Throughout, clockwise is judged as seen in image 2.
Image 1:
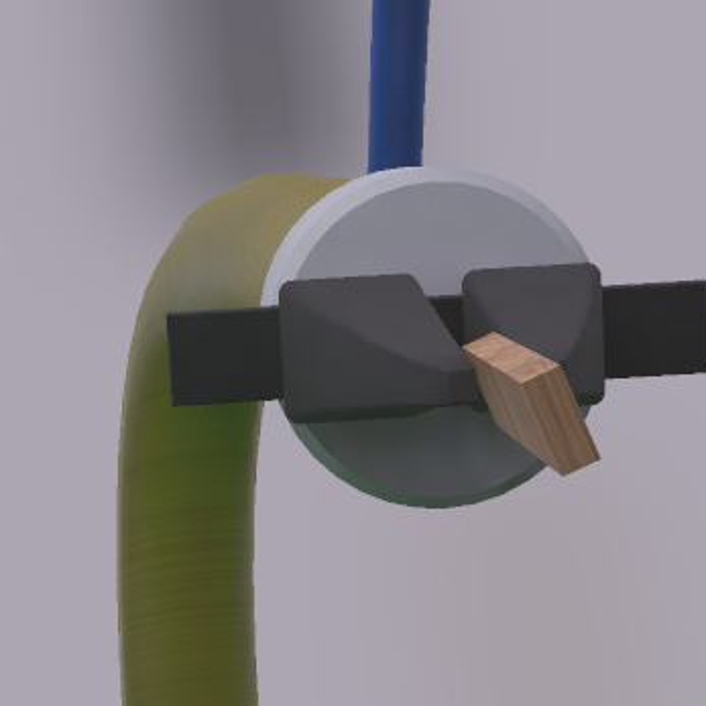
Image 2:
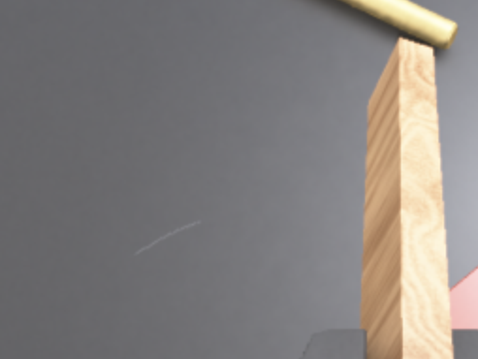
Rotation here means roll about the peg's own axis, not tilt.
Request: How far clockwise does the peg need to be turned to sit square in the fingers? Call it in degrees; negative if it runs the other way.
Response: -21
